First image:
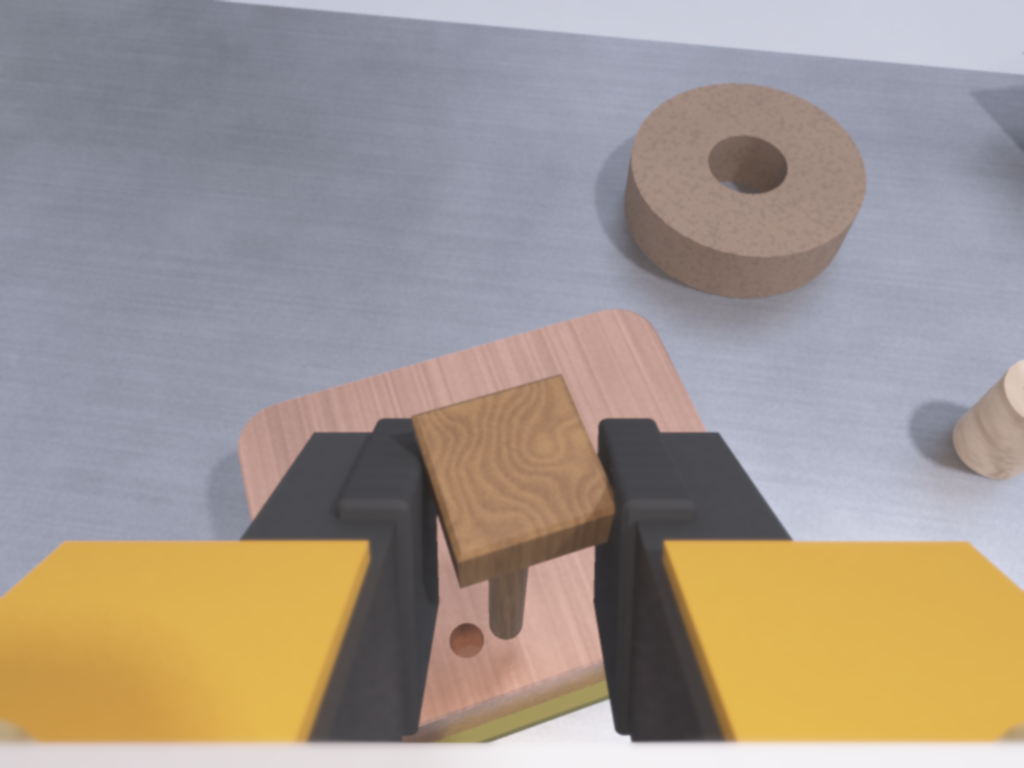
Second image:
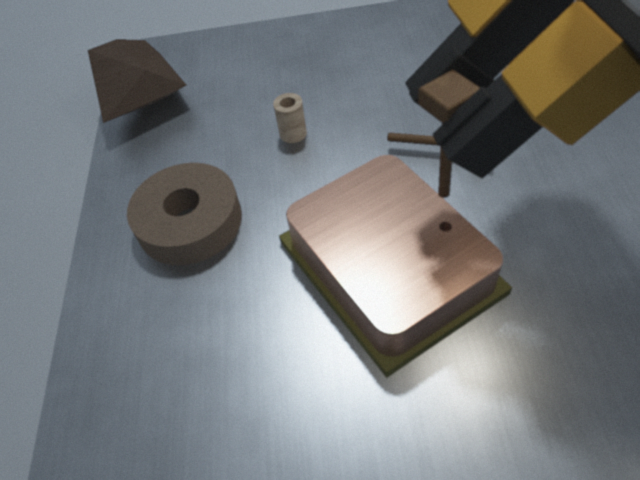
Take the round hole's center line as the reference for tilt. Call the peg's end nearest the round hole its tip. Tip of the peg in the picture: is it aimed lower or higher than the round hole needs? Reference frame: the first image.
lower
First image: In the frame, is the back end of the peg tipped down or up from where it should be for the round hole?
up
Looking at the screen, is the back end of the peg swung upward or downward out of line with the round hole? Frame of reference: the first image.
upward
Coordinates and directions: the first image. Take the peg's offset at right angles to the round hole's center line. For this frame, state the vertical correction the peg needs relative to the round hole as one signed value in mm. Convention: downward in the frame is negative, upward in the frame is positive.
+0.7 mm
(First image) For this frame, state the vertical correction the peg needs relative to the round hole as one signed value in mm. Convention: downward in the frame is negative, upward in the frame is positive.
+0.7 mm
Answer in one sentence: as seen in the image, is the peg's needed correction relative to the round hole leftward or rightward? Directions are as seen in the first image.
Its needed correction is leftward.
